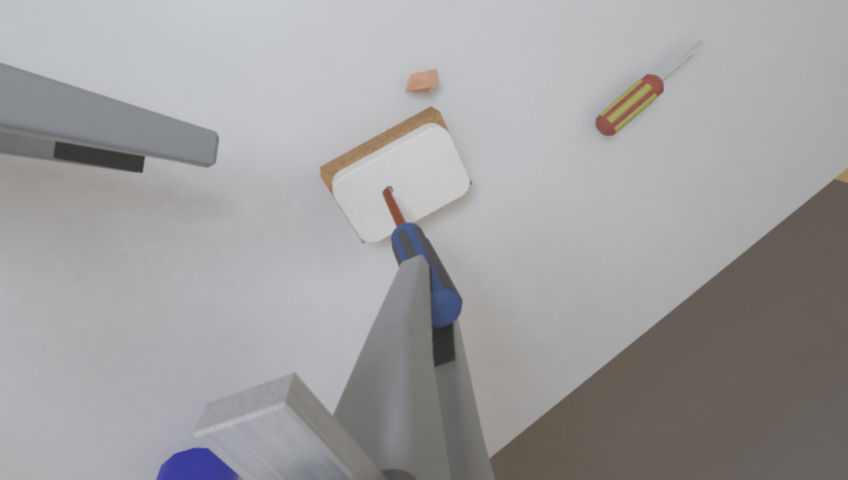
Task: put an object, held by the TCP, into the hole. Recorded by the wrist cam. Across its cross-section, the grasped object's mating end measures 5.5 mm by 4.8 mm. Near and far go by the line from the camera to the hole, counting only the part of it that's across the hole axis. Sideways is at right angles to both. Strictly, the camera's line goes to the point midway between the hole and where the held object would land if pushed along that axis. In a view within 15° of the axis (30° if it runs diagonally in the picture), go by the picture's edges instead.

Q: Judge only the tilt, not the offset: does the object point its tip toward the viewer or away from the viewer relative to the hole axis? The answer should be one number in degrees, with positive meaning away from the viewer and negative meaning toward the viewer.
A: -2
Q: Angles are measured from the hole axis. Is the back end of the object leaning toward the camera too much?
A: No
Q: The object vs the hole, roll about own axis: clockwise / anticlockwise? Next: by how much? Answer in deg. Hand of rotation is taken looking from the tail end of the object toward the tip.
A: Can't tell exactly from this view: somewhere between 9 degrees clockwise and 19 degrees anticlockwise. A closer look or another angle would help.
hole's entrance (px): (389, 190)
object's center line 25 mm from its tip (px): (393, 207)
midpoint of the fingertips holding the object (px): (430, 290)
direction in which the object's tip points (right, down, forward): [-0.23, -0.43, 0.87]
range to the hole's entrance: 27.7 cm
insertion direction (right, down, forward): [-0.22, -0.41, 0.89]
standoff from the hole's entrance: 2 mm
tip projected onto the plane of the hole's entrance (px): (385, 191)
